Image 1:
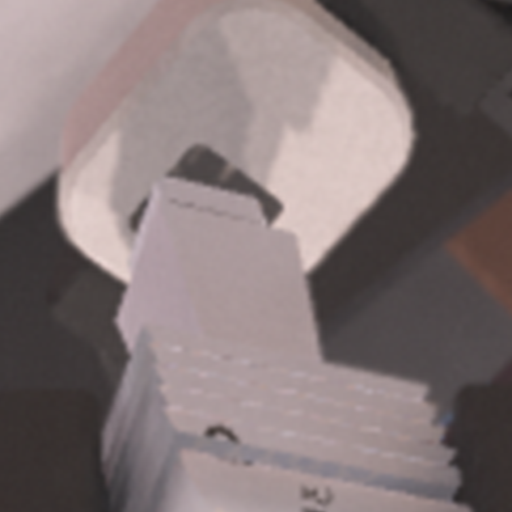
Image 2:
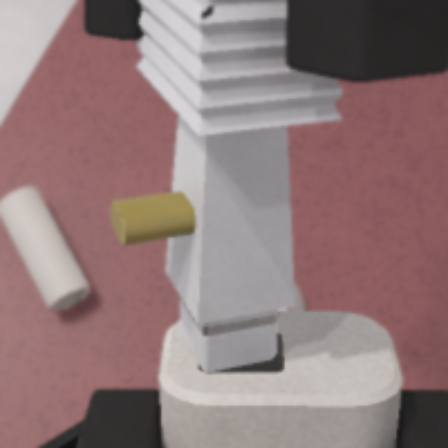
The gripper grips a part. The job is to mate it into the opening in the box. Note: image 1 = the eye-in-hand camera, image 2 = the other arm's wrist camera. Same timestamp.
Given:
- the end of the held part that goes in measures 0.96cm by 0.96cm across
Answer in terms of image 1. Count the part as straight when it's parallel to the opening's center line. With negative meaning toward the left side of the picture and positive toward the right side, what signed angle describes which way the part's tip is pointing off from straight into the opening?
-5°

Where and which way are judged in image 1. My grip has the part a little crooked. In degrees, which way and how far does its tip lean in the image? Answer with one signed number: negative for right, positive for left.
5°

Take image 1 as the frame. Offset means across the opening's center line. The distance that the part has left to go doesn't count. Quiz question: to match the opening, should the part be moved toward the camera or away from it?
Toward it

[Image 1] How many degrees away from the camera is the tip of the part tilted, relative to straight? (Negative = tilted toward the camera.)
-4°

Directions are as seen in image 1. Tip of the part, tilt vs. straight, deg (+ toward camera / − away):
4°

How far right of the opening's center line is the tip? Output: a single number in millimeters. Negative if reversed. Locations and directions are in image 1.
-1

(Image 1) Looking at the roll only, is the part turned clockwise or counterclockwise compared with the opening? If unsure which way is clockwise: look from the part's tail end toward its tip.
counterclockwise

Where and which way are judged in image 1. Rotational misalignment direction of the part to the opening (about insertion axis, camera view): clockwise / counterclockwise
counterclockwise
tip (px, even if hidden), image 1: x=192, y=231
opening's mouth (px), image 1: x=205, y=215
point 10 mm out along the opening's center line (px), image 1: x=211, y=263
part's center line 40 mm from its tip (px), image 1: x=270, y=492
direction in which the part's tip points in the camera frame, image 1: [-0.15, -0.61, 0.78]
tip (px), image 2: x=227, y=345
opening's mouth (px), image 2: x=241, y=351
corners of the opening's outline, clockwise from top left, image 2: x=200, y=331, x=282, y=331, x=285, y=372, x=197, y=372
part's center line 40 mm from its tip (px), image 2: x=234, y=30
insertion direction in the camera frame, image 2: [-0.01, 0.83, 0.56]
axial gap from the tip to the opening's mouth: 1 mm
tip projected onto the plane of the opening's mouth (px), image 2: x=227, y=350
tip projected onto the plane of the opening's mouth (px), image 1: x=191, y=228
